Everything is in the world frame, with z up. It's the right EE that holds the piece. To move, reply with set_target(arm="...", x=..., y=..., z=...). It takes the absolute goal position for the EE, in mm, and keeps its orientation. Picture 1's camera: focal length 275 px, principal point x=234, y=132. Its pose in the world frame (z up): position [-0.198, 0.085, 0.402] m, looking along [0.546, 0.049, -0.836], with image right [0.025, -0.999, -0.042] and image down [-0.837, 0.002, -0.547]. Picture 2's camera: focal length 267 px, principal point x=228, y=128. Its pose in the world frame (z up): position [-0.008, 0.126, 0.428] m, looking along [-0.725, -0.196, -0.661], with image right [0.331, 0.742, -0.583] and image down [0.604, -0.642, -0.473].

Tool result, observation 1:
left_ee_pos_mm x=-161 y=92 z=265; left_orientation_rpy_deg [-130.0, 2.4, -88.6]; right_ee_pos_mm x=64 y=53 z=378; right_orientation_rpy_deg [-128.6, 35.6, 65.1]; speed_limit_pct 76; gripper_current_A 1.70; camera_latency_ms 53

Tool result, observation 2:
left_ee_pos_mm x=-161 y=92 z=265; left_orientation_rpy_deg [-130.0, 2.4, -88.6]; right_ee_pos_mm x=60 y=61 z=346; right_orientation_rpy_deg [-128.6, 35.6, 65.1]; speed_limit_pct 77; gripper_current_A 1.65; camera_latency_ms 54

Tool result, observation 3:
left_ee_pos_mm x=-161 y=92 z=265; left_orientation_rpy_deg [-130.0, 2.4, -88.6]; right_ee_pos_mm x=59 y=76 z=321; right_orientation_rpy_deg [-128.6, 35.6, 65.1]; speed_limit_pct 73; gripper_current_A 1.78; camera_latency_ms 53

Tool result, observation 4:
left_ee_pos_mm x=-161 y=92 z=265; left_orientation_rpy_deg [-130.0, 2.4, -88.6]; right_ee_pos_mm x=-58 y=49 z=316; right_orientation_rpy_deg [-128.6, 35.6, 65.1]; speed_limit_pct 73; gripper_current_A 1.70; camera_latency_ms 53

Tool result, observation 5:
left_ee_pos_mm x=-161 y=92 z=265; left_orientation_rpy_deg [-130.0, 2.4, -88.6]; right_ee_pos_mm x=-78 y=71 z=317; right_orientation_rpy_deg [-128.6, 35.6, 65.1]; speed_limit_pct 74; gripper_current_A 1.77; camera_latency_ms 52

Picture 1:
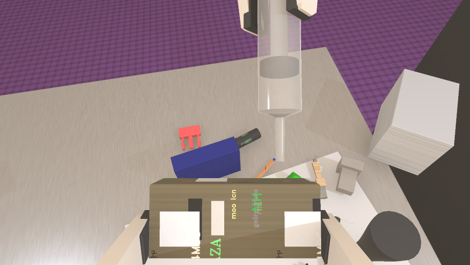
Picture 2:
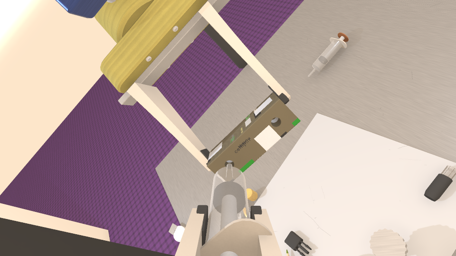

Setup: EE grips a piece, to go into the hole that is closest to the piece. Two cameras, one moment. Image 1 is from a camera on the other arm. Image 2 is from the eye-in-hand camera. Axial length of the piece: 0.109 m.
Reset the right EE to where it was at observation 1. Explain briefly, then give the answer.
Now at x=-78 y=71 z=317
Move by x=142 y=-18 z=61
x: -78 + 142 = 64
y: 71 - 18 = 53
z: 317 + 61 = 378
=> set_target(arm="right", x=64, y=53, z=378)
